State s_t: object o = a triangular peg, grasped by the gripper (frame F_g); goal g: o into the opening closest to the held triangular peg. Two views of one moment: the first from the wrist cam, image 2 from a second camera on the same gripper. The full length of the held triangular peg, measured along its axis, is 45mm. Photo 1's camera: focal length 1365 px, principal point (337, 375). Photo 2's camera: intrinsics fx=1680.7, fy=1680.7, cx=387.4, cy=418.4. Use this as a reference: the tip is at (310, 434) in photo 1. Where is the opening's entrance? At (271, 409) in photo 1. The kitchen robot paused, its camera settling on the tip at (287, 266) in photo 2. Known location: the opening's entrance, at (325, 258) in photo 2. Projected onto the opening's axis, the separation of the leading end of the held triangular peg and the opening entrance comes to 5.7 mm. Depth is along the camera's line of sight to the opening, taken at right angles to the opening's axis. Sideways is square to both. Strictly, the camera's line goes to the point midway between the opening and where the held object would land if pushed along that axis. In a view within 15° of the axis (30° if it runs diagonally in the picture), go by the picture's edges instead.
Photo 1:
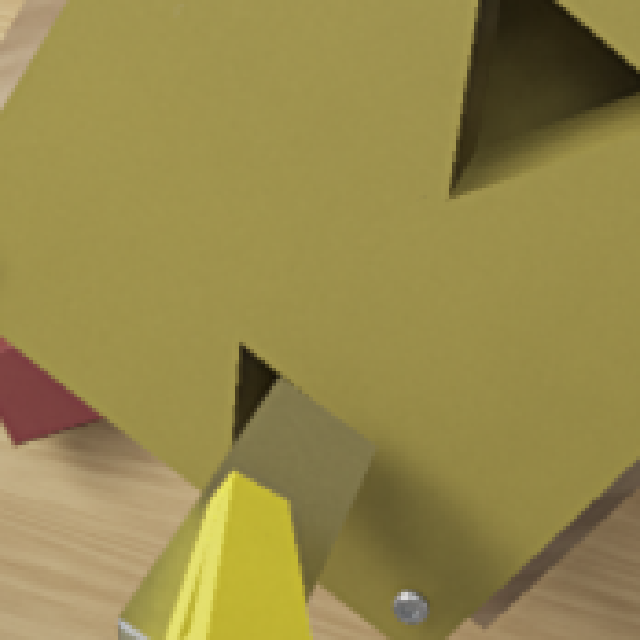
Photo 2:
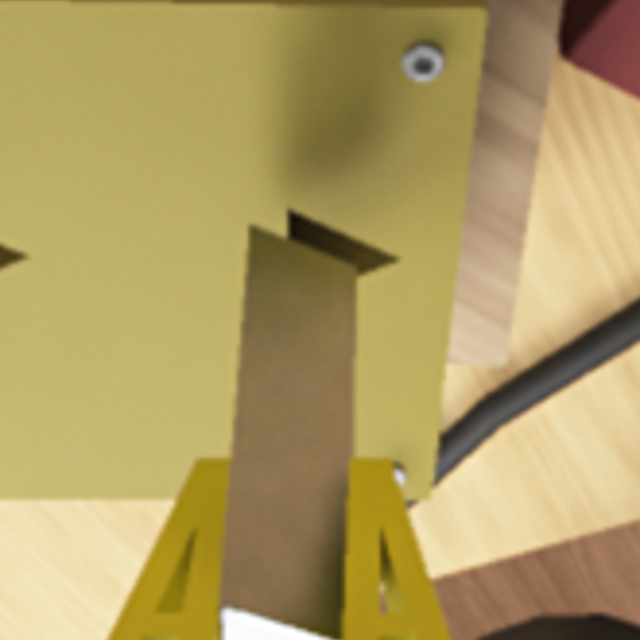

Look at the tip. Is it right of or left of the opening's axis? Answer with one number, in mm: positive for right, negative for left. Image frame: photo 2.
-4
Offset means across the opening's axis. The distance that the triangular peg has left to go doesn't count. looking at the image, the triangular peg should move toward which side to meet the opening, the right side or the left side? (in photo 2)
the right side
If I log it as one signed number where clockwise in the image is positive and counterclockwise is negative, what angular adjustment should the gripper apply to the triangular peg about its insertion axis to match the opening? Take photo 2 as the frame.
3.0°
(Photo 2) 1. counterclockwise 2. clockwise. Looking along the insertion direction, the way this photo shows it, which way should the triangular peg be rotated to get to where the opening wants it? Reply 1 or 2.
2
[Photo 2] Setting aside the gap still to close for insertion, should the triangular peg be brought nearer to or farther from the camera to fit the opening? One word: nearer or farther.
farther
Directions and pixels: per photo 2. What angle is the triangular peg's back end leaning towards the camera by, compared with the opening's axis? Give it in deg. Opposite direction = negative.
0.1
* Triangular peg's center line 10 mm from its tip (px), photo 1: (286, 478)
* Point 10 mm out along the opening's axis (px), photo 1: (242, 452)
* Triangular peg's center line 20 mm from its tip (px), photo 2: (279, 417)
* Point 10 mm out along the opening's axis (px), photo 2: (327, 328)
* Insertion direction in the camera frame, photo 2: [-0.04, -0.75, 0.66]
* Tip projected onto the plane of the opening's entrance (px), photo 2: (287, 227)
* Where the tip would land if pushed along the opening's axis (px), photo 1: (325, 410)
